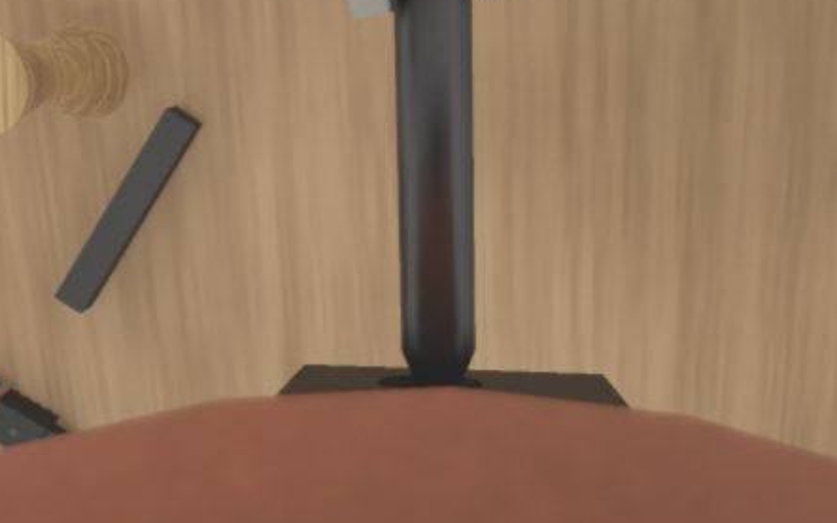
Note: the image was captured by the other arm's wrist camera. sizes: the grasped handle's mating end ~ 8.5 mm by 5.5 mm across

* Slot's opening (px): (430, 382)
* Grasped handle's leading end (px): (438, 384)
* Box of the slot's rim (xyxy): [377, 374, 483, 391]
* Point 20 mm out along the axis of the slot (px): (435, 209)
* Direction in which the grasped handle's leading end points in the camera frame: [0.02, 0.99, 0.12]
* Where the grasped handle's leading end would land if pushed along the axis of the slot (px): (438, 387)
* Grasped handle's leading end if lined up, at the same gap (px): (430, 380)
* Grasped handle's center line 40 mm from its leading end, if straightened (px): (449, 20)
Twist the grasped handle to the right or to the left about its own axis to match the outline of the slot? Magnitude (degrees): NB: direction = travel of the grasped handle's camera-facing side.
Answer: 0°
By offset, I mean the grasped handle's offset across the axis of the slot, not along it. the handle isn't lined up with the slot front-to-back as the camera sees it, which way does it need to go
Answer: back, away from the camera
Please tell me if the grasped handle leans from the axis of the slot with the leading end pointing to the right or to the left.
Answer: Right
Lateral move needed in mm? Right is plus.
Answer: -1.0 mm
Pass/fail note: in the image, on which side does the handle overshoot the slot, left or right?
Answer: Right
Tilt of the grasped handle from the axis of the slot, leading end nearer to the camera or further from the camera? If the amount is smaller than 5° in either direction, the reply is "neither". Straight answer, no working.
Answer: neither
